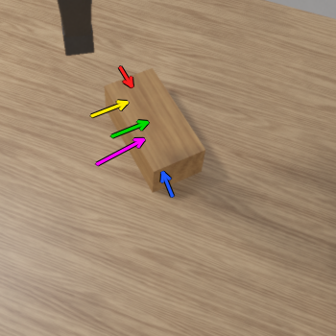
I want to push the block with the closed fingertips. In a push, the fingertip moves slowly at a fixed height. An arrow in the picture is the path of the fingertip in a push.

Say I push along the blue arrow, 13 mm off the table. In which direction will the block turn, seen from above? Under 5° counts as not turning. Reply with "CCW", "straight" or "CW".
straight
